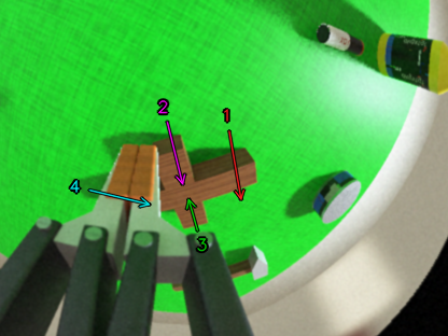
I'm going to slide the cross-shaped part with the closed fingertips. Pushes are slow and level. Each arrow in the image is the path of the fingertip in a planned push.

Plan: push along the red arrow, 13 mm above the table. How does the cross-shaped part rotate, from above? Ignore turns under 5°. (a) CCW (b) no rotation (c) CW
c
